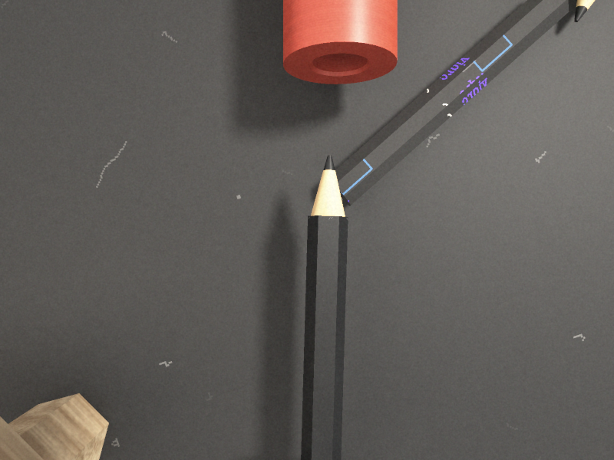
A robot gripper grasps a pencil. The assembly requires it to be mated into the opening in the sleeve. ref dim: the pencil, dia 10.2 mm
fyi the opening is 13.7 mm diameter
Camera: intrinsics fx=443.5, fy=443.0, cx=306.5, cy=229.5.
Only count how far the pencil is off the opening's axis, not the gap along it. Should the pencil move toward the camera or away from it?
toward
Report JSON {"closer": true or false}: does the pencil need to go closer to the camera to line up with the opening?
{"closer": true}
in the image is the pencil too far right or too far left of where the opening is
too far left
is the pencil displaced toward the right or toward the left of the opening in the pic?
toward the left
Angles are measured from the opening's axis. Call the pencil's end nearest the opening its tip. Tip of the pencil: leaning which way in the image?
Right
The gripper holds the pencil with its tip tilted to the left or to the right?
The tip is tilted to the right.
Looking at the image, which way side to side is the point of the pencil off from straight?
Right
